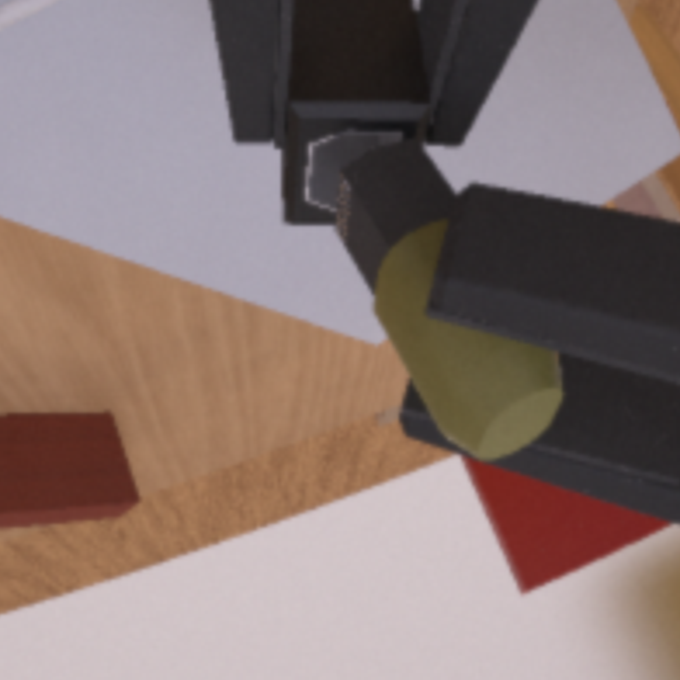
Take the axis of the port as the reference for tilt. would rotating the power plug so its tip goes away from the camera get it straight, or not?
no
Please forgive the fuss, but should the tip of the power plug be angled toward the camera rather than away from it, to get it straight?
Yes
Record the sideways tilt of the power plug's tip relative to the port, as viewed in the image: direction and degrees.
Left, 22°
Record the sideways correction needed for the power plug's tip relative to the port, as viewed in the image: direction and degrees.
Right, 22°
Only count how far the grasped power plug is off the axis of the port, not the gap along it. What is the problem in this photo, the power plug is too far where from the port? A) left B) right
B
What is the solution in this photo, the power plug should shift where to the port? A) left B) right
A
